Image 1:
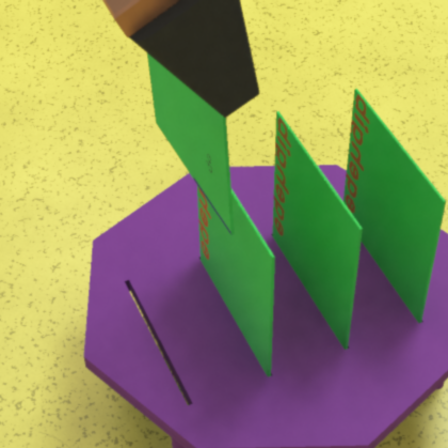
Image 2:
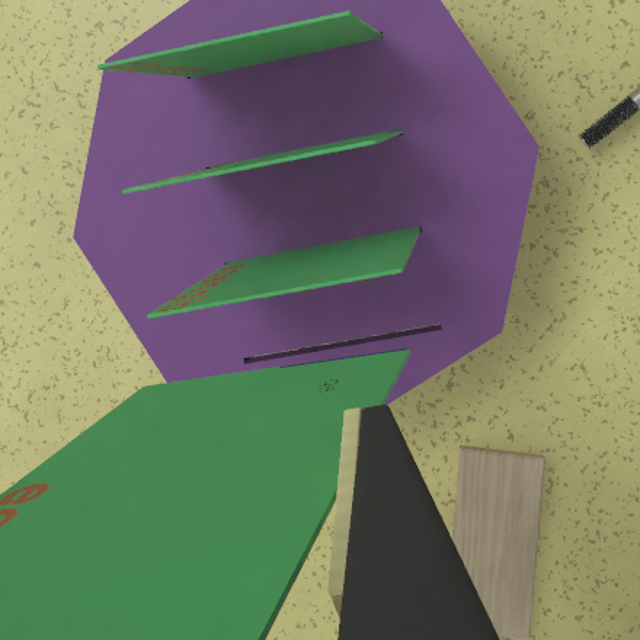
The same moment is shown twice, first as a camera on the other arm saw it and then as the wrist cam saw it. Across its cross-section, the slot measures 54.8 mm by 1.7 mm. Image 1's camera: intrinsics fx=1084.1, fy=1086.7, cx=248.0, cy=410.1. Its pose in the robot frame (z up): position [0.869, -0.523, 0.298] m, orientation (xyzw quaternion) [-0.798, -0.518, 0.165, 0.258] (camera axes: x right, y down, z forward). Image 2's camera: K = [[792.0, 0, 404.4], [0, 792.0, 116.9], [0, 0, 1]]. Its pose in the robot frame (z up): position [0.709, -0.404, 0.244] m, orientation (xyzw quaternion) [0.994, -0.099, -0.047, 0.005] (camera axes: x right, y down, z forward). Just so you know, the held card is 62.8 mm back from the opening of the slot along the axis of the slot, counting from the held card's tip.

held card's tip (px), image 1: [192, 176]
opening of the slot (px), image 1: [157, 339]
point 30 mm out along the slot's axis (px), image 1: [150, 274]
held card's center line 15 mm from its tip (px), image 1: [188, 128]
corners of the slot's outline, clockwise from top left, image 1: [124, 282], [129, 281], [192, 402], [186, 404]
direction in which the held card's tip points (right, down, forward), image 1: [0.04, 0.65, 0.76]
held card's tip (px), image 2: [273, 369]
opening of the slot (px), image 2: [341, 344]
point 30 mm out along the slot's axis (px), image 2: [319, 383]
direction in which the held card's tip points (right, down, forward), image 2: [0.18, -0.05, 0.98]
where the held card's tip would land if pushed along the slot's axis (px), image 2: [333, 291]
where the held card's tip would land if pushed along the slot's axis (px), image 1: [200, 327]
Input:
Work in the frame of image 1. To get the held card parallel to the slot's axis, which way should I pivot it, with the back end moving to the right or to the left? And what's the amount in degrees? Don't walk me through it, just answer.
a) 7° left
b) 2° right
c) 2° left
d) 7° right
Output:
b
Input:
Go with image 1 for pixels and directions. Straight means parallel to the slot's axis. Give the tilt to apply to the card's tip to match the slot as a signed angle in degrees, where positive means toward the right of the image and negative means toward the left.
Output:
-2°
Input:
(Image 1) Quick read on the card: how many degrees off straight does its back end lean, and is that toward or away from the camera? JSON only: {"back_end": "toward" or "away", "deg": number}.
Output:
{"back_end": "away", "deg": 5}
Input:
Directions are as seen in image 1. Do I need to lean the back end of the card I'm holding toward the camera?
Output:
Yes.
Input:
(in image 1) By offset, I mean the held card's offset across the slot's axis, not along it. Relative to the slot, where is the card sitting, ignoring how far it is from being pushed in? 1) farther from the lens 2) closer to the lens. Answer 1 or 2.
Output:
1
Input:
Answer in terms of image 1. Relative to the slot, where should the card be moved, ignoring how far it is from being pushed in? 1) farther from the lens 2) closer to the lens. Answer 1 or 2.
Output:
2
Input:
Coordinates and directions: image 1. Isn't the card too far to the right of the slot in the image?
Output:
Yes
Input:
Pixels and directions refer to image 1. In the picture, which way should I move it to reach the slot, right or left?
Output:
left
